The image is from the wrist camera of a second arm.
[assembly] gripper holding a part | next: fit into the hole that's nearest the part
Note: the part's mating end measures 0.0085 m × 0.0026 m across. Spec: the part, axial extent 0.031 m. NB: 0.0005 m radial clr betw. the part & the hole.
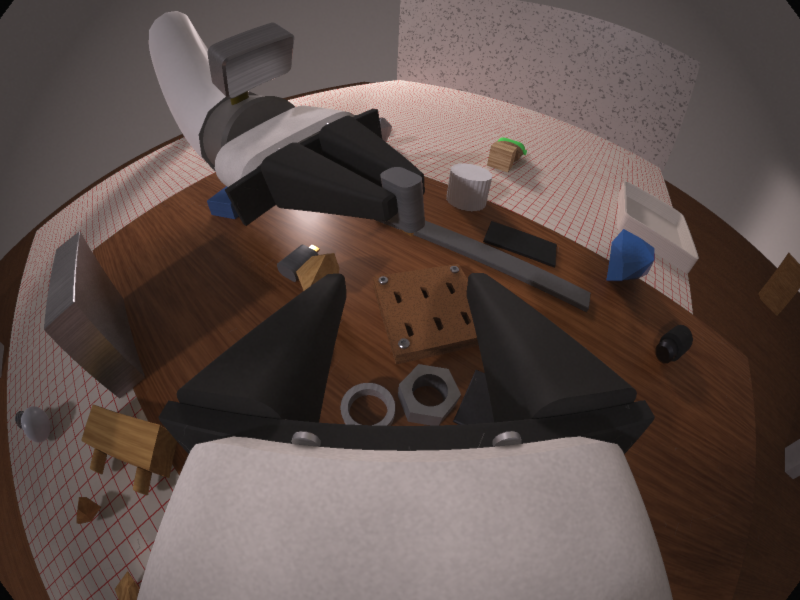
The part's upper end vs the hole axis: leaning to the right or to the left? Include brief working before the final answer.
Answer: Tip at (407, 231)
30 mm back along its center line: (400, 178)
If it were straight, that would be at (411, 175)
The difference has a component of 10.5 px to the left
At about 2.4 px/mm, that's 10.5 / 2.4 = 4.4 mm
Its upper end leans asin(4.4 / 30) = 8° that way, so its tip points to the right
=> Left
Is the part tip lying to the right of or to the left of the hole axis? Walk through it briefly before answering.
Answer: Tip at (407, 231), hole at (398, 296)
Gap along the axis ≈ 48.3 mm
Pushed straight in, it lands at (402, 299)
Its miss has a component of 4.4 px to the right
Scale that way ≈ 1.69 px/mm
Offset = 4.4 / 1.69 = 2.6 mm
=> Right
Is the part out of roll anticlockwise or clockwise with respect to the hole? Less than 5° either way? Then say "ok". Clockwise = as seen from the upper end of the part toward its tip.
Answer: Anticlockwise
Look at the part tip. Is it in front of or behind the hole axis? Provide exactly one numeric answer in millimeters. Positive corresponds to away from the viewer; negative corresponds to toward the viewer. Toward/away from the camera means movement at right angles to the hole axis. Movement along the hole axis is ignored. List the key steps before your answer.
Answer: Tip at (407, 231), hole at (398, 296)
Gap along the axis ≈ 48.3 mm
Pushed straight in, it lands at (402, 299)
Its miss has a component of 2.0 px toward the viewer
Scale that way ≈ 1.26 px/mm
Offset = 2.0 / 1.26 = 1.6 mm
=> -1.6
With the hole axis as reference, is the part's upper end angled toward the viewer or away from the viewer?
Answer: Toward
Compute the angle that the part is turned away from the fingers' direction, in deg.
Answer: 88
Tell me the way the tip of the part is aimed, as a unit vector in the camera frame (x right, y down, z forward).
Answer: [0.11, 0.59, 0.80]
